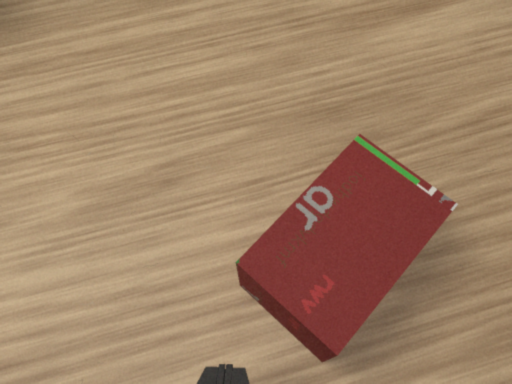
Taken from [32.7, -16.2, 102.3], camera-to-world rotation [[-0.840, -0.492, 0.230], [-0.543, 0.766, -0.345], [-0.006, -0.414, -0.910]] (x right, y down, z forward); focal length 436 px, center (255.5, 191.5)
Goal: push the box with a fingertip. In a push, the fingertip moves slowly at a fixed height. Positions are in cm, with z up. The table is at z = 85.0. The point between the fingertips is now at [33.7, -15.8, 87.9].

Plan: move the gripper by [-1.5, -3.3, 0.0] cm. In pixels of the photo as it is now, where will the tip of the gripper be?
[323, 318]

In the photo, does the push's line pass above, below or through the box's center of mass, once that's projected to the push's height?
Below it

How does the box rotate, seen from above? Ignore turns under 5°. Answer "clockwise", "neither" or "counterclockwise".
counterclockwise

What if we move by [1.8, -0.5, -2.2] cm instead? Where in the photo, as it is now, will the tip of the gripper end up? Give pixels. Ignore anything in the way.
[195, 343]

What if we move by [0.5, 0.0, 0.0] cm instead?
[213, 374]

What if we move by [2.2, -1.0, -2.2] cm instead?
[198, 324]
